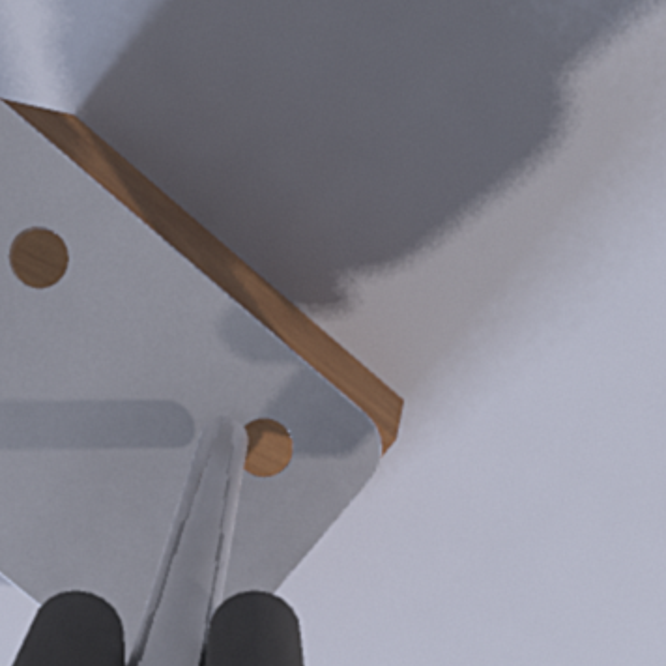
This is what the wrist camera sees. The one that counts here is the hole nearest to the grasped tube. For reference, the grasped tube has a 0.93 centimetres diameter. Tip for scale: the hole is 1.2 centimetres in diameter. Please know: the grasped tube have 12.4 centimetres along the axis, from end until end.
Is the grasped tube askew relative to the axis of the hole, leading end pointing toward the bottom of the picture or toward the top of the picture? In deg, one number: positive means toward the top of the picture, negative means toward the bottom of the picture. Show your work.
Leading end at [223, 440]
50 mm back along its center line: [202, 526]
If it were straight, that would be at [212, 446]
The difference has a component of 80.9 px toward the bottom of the picture
At about 6.66 px/mm, that's 80.9 / 6.66 = 12.1 mm
Its tail end leans asin(12.1 / 50) = 14° that way, so its leading end points toward the top of the picture
Answer: 14
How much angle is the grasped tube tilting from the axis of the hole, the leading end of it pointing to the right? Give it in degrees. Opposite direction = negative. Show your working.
Leading end at [223, 440]
50 mm back along its center line: [202, 526]
If it were straight, that would be at [212, 446]
The difference has a component of 10.4 px to the left
At about 6.62 px/mm, that's 10.4 / 6.62 = 1.6 mm
Its tail end leans asin(1.6 / 50) = 2° that way, so its leading end points to the right
Answer: 2
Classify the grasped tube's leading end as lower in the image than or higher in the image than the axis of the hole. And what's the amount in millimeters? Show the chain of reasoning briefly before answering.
Leading end at [223, 440], hole at [264, 447]
Gap along the axis ≈ 12.1 mm
Pushed straight in, it lands at [225, 439]
Its miss has a component of 8.9 px toward the top of the picture
Scale that way ≈ 4.98 px/mm
Offset = 8.9 / 4.98 = 1.8 mm
Answer: Higher, 1.8 mm
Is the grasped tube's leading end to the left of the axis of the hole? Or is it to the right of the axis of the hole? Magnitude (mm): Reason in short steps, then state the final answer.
Leading end at [223, 440], hole at [264, 447]
Gap along the axis ≈ 12.1 mm
Pushed straight in, it lands at [225, 439]
Its miss has a component of 38.4 px to the left
Scale that way ≈ 4.92 px/mm
Offset = 38.4 / 4.92 = 7.8 mm
Answer: Left, 7.8 mm
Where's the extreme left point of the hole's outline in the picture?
[234, 447]
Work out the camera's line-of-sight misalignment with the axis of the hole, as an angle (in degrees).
1°
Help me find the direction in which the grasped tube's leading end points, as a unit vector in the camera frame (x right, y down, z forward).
[0.04, -0.41, 0.91]
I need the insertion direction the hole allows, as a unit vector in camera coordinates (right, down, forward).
[0.01, -0.17, 0.98]
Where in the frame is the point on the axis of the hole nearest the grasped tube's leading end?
[264, 449]
